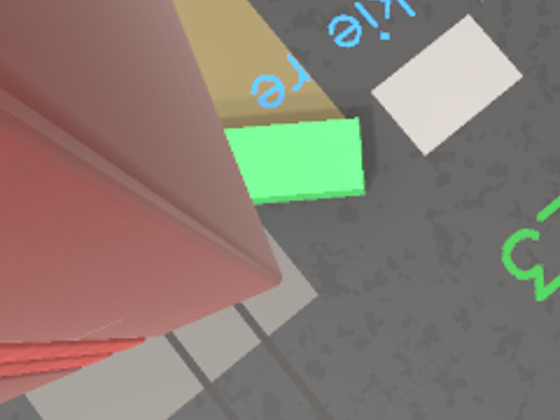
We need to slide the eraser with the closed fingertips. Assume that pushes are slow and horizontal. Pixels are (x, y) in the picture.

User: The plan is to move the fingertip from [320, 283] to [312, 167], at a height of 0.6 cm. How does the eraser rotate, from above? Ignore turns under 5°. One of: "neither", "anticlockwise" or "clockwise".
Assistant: anticlockwise
